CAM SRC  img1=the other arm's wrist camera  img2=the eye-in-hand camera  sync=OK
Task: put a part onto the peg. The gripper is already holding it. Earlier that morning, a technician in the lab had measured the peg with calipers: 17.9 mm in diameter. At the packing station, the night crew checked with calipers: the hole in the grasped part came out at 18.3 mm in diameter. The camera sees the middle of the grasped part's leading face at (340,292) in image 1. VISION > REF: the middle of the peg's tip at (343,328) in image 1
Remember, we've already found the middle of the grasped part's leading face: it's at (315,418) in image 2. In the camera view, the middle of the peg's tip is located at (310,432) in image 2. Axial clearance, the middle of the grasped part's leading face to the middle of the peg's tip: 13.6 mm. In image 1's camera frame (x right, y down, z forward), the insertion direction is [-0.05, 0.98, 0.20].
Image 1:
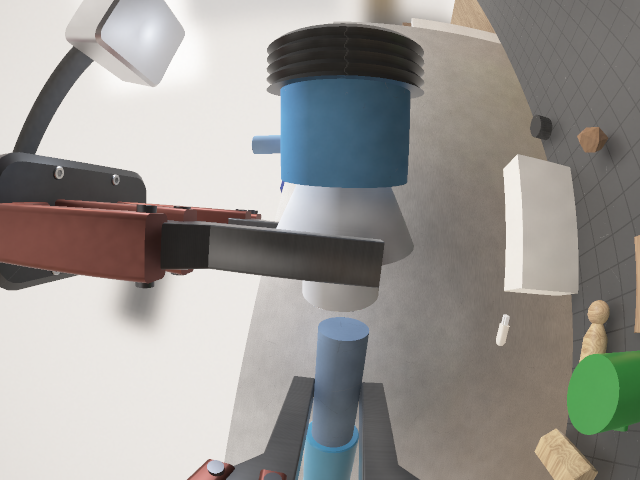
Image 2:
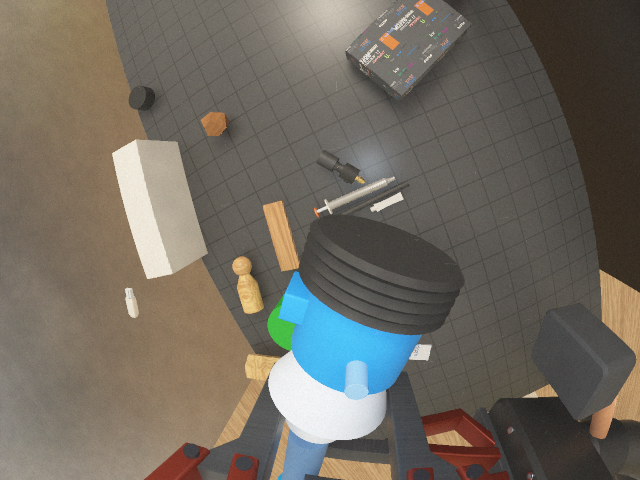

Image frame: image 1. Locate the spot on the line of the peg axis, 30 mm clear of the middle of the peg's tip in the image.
(351,244)
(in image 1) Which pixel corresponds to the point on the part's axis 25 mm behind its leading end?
(343,219)
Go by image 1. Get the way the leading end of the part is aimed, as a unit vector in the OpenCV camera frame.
[-0.01, 0.95, 0.32]
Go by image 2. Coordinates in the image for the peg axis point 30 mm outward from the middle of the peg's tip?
(320,386)
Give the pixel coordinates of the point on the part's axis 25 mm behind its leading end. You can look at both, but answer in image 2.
(335,377)
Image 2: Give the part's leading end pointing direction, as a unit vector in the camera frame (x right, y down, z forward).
[-0.27, 0.90, 0.33]
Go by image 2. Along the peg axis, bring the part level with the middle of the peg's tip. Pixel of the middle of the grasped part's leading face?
(311,437)
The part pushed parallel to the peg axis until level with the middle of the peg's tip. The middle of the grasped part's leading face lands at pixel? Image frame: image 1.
(337,328)
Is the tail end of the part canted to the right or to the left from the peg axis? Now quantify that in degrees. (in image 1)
left, 2°
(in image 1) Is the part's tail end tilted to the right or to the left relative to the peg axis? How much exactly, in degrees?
left, 2°
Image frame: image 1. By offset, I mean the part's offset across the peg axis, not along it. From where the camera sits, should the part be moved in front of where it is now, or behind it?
behind
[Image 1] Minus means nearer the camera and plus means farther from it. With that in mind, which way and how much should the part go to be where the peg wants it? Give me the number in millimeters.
+0.8 mm
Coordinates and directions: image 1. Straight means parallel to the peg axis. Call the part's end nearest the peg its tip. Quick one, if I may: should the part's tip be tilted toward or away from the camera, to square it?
Toward
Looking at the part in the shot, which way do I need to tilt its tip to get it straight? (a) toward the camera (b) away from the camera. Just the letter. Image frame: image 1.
a
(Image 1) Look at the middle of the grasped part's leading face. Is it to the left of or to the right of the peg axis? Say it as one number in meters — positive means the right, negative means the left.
-0.0021
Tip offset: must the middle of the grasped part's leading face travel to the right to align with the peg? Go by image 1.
yes
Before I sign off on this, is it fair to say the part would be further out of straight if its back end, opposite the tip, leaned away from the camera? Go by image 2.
No
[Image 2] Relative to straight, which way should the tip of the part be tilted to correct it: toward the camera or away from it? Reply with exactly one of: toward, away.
toward
